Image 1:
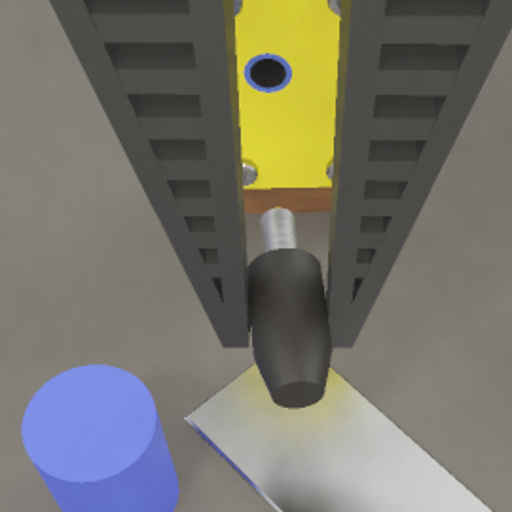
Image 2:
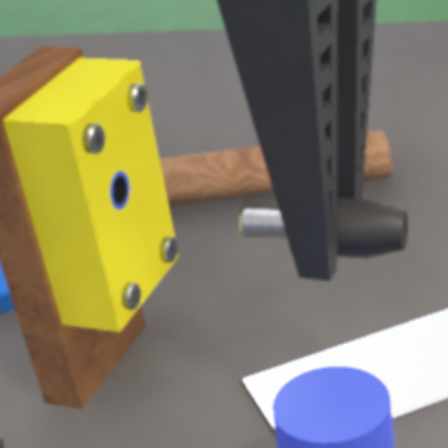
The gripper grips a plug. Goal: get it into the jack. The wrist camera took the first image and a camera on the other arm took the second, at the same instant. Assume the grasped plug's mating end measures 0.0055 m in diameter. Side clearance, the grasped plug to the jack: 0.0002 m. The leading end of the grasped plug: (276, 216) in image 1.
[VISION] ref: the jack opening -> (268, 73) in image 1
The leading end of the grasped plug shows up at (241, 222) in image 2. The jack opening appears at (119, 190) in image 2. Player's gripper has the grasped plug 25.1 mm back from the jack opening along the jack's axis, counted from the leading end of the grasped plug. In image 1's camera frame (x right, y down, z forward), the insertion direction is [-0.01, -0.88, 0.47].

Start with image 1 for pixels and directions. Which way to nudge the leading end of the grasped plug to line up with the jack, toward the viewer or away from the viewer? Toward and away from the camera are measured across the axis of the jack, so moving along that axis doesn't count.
toward
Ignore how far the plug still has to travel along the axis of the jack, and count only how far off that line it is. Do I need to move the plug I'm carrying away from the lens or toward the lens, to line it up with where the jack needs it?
I need to move it toward the lens.
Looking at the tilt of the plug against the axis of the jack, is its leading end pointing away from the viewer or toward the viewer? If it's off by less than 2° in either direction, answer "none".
none
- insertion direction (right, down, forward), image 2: [-0.95, -0.12, 0.30]
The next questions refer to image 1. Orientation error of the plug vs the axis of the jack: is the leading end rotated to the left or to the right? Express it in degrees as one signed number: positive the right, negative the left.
-6
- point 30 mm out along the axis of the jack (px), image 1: (266, 215)
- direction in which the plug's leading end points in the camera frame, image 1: [-0.10, -0.88, 0.46]
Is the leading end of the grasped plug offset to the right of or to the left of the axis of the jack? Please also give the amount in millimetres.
2 mm right
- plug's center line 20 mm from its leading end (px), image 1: (289, 321)
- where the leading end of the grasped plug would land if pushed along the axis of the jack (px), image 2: (128, 212)
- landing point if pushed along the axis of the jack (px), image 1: (277, 100)
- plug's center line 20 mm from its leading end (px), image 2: (340, 227)
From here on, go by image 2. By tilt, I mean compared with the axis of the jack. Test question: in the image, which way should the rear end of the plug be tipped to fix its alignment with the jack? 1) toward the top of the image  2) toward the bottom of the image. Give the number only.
2
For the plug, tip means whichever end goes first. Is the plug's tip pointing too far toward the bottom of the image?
Yes
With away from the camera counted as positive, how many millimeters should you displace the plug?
-4 mm
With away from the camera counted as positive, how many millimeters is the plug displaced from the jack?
4 mm
